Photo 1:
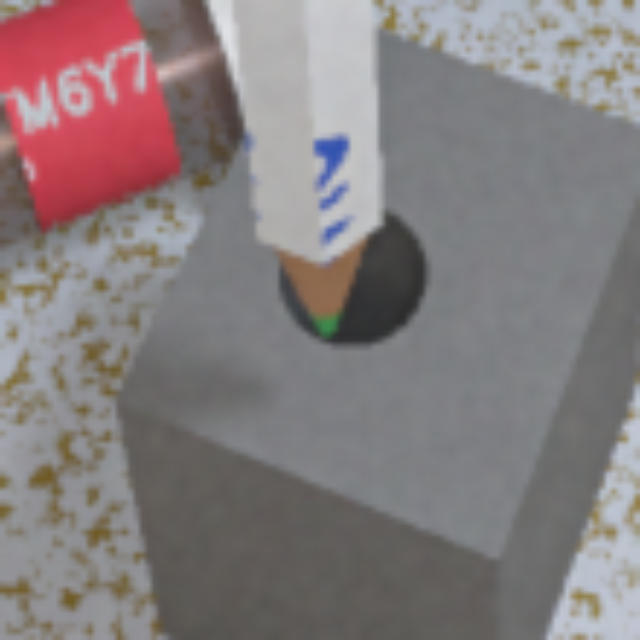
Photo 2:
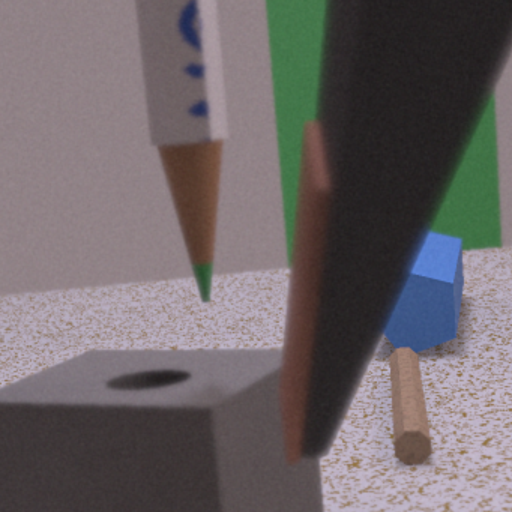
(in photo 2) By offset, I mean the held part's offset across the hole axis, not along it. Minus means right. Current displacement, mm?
-8.0 mm

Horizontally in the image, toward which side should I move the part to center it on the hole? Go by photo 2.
The left.

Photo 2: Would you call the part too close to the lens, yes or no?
Yes
